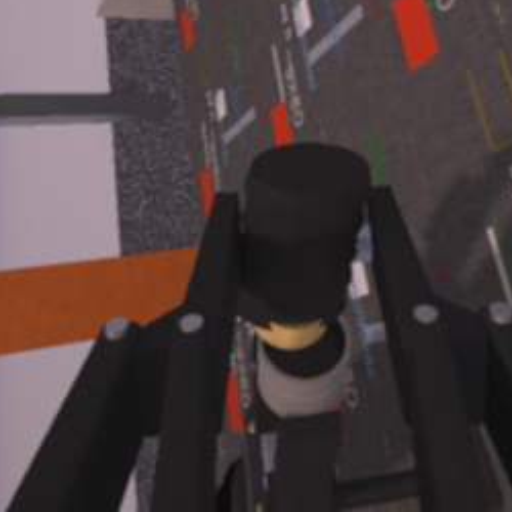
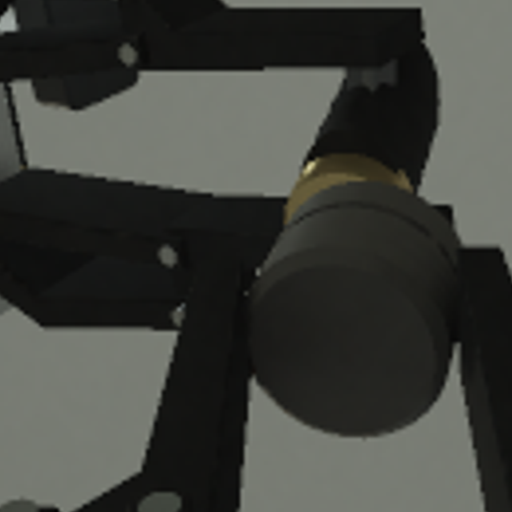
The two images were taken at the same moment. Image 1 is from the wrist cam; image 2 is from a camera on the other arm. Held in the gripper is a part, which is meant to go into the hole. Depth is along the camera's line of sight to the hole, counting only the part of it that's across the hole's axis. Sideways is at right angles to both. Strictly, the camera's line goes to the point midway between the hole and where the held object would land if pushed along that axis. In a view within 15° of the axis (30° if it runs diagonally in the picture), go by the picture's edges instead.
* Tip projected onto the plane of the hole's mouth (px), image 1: [286, 373]

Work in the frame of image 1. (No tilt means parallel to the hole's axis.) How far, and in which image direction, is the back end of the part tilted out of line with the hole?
5° to the right

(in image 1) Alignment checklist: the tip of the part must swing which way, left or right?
right
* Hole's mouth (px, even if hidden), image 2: [372, 269]
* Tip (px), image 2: [344, 226]
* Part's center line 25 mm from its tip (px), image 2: [369, 160]
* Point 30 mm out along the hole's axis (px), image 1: [306, 278]
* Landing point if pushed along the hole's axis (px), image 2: [306, 306]
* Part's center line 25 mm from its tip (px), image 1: [297, 257]
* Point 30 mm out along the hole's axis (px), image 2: [404, 190]

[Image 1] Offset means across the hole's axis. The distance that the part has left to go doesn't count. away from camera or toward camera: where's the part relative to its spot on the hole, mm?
toward camera, 12.7 mm

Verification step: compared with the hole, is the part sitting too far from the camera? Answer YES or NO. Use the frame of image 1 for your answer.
NO
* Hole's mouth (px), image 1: [304, 337]
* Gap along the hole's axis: 29.2 mm
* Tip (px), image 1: [288, 314]

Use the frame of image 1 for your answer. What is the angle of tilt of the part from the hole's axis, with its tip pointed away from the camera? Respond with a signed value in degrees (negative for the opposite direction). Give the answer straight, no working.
-1
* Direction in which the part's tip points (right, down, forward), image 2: [-0.20, 0.35, -0.92]
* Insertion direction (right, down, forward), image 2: [-0.21, 0.26, -0.94]

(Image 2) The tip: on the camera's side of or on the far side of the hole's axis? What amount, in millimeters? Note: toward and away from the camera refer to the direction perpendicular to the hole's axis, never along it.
11.5 mm to the far side

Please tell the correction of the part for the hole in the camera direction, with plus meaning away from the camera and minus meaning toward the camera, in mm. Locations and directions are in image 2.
-11.5 mm

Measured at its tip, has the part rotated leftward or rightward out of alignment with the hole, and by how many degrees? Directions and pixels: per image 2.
Rightward, 2°

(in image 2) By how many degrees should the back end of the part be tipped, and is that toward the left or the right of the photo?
2°, toward the right.
